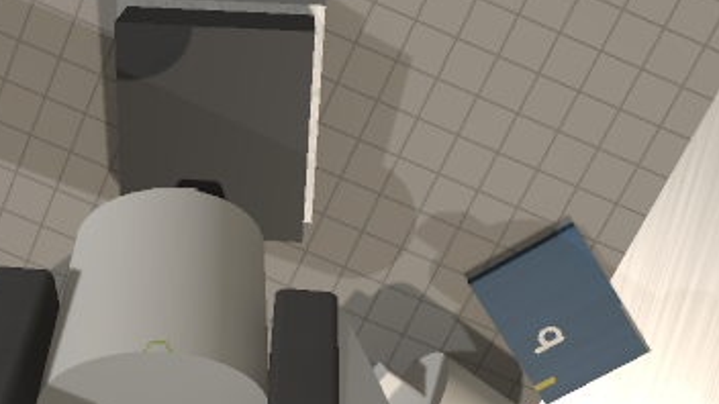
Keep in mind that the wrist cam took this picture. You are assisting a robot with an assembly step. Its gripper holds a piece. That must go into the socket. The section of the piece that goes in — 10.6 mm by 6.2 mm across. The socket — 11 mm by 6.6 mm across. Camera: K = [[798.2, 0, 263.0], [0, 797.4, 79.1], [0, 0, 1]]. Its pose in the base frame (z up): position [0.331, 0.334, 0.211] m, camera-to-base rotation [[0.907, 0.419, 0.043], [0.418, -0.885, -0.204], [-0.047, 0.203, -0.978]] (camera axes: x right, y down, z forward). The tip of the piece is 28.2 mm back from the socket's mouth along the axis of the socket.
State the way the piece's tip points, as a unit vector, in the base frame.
[-0.21, 0.30, -0.93]

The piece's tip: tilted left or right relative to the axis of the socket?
Left

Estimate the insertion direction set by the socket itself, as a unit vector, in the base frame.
[-0.06, 0.14, -0.99]

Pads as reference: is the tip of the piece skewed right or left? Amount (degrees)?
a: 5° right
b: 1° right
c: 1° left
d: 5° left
d

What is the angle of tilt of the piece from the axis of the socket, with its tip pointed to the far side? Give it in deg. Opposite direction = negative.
-11

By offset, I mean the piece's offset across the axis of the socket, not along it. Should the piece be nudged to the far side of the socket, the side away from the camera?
Yes

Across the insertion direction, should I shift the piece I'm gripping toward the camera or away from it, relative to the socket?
I should shift it away from the camera.

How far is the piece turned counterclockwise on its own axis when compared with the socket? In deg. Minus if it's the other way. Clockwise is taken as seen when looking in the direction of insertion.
2

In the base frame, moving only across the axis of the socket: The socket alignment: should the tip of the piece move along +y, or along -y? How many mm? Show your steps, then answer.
Move right ≈ 3.5 mm, along [0.99, 0.15, -0.04]
Move to the far side ≈ 14.1 mm, along [0.14, -0.98, -0.15]
y: 3.5 × 0.15 + 14.1 × -0.98 = -13.3 mm
Answer: -y, 13.3 mm

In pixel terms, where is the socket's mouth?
(198, 196)

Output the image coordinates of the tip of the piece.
(174, 203)

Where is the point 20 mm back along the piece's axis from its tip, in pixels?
(164, 308)

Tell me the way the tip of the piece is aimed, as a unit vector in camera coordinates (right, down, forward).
[-0.03, -0.54, 0.84]

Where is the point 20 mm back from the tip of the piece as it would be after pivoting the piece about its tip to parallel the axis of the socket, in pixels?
(149, 282)

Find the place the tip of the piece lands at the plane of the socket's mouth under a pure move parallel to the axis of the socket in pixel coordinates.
(199, 125)

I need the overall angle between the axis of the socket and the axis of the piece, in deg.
13°
